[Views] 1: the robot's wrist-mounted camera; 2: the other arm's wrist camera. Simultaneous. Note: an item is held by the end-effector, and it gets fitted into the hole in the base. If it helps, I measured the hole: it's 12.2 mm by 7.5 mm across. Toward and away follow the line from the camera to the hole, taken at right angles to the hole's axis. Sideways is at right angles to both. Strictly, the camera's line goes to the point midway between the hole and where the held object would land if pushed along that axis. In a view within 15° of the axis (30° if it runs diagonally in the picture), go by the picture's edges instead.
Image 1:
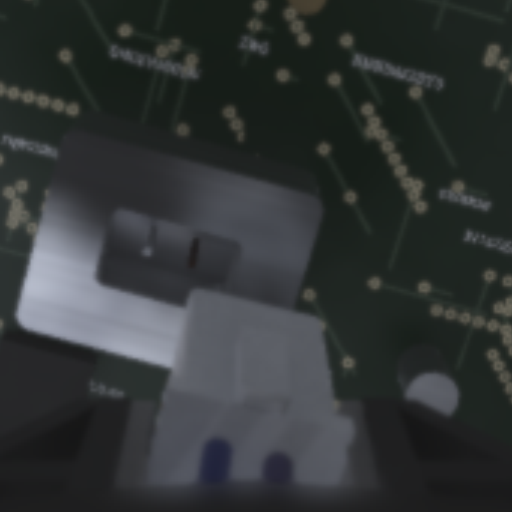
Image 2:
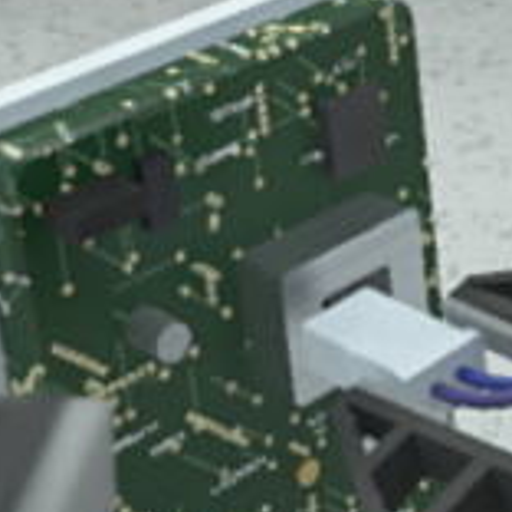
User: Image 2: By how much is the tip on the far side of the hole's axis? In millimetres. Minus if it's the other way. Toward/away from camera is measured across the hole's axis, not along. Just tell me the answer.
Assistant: -7.7

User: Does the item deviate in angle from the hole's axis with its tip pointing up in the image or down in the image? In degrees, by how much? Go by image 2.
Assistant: 0°

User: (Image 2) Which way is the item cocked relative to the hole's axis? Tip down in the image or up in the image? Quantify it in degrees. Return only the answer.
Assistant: 0°

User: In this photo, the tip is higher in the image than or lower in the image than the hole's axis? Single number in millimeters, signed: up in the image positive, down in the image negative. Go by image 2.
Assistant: -3.6

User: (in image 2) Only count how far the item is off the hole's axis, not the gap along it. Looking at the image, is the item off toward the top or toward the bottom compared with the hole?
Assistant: It's off toward the bottom of the image.

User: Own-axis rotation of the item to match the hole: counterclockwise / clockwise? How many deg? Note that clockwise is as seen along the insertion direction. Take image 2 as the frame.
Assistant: Clockwise, 1°

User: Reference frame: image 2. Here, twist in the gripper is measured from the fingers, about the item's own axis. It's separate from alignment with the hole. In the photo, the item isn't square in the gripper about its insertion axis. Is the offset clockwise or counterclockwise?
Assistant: Clockwise

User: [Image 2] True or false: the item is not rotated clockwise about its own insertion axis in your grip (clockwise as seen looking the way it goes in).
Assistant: False
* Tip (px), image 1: (247, 337)
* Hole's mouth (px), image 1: (168, 263)
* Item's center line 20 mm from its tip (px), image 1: (247, 454)
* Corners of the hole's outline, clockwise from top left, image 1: (113, 206), (245, 243), (222, 319), (92, 283)
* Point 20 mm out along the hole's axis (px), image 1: (147, 354)
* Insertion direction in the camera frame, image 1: [0.01, -0.20, 0.98]
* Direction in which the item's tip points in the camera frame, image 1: [0.01, -0.20, 0.98]
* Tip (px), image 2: (337, 327)
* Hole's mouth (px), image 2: (358, 305)
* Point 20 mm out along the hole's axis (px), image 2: (463, 354)
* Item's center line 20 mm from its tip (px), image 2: (445, 380)
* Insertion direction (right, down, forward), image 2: [-0.71, -0.16, 0.68]
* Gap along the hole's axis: 5.6 mm
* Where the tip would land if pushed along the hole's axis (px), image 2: (309, 314)
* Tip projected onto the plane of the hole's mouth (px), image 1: (247, 313)
